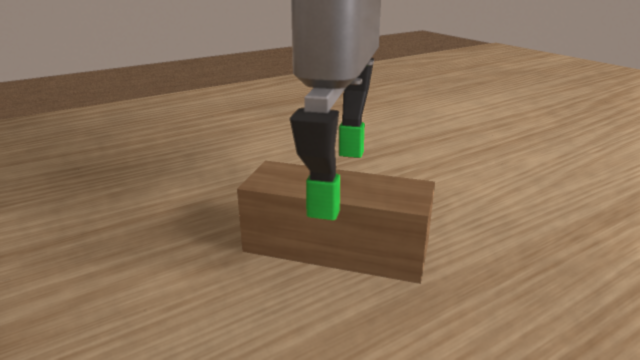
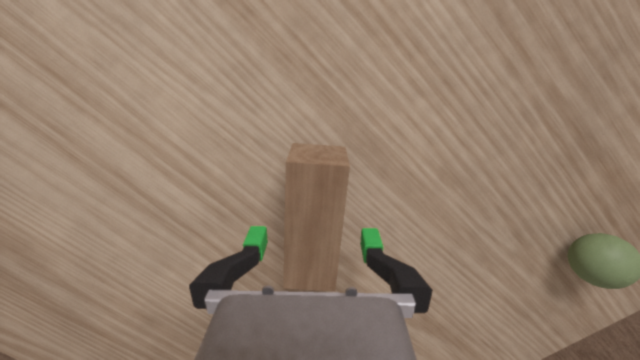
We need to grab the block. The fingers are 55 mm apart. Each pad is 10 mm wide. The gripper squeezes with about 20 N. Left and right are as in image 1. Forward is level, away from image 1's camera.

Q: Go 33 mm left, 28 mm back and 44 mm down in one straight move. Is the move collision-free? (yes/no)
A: no
